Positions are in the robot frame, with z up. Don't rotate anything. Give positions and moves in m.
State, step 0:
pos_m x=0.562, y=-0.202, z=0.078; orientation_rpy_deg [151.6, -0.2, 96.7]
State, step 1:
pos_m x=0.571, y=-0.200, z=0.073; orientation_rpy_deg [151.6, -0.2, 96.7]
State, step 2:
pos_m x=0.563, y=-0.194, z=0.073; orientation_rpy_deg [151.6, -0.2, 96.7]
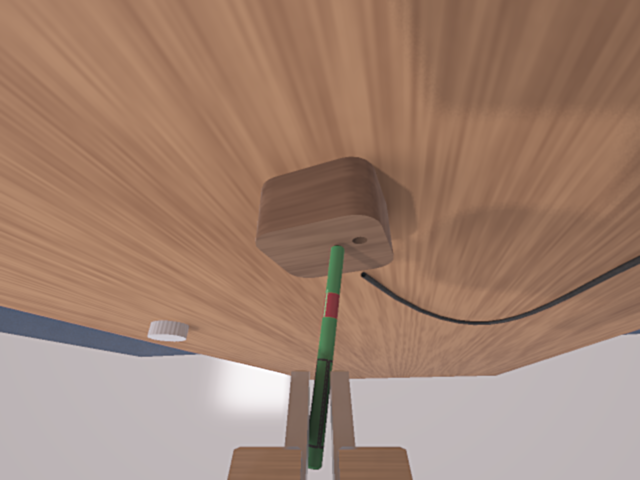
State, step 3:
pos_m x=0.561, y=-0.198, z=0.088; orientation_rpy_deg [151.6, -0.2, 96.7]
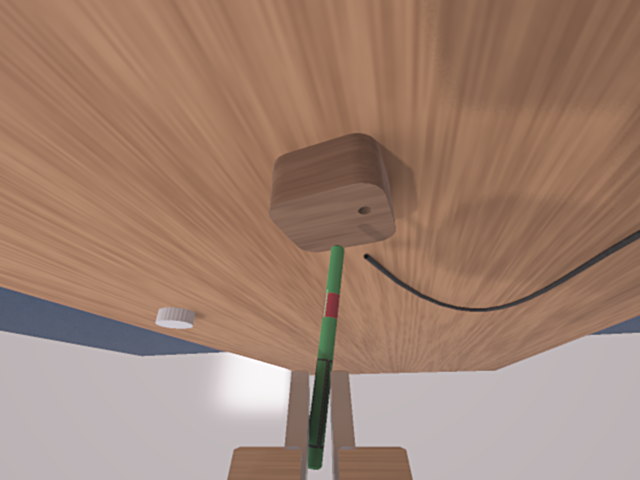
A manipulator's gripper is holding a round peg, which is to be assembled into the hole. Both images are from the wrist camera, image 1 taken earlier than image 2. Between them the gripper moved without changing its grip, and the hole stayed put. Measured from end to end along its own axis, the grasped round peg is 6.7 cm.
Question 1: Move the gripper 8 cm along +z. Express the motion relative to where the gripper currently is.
x=0.000, y=0.000, z=0.080
